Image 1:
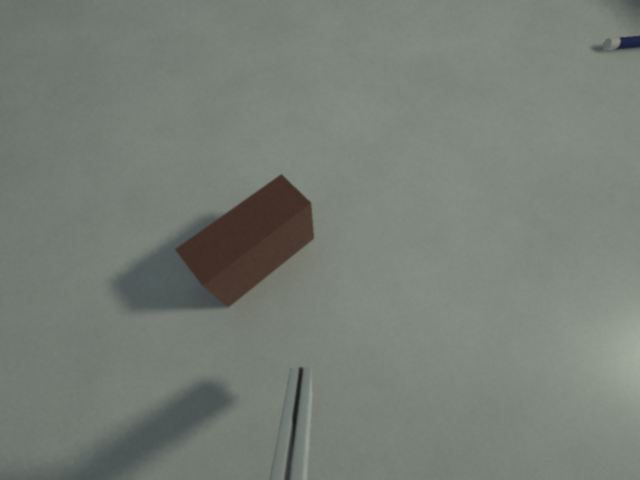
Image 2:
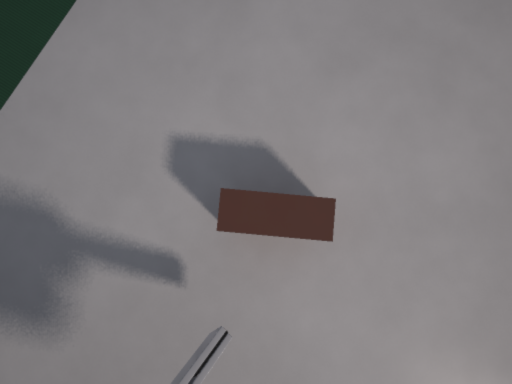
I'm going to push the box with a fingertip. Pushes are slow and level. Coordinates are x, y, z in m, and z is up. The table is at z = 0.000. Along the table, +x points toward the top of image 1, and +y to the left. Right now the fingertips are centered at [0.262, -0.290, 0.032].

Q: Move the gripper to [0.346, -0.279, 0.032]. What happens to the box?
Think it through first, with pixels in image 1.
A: The push goes from [301, 381] to [285, 202].
In image 1, it goes mostly up.
The center of mass is at [253, 243]. Projected to the push's height, it's at [248, 232].
The push's line passes right of the center of mass.
Pushing up, right of the center of mass, turns it counterclockwise.
Answer: It slides, and turns counterclockwise by about 25° (seen from above).

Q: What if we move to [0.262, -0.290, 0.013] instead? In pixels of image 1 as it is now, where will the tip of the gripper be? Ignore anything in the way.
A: [304, 382]
